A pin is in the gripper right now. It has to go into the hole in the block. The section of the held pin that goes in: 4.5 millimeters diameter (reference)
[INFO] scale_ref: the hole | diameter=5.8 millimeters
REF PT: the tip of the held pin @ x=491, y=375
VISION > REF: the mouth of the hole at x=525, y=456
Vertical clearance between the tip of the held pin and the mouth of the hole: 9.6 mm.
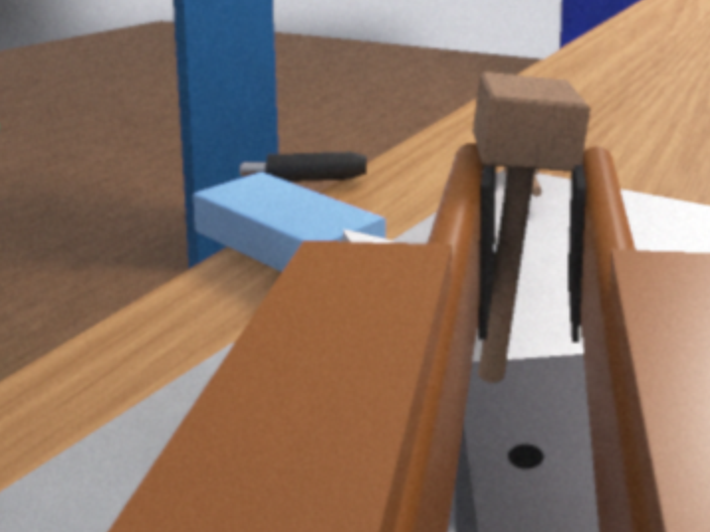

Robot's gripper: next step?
Swing the pin's upper end 7° left, pivoting on its tip. Move the pin 0.006 m right and 0.007 m toward the camera. Then push it straight in.
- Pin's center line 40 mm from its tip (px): x=524, y=146
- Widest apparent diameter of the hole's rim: 37 px
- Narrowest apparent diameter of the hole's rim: 26 px
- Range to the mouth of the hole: 14.3 cm
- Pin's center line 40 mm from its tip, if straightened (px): x=495, y=144
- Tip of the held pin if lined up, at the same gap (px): x=527, y=402
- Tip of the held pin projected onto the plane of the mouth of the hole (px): x=490, y=426
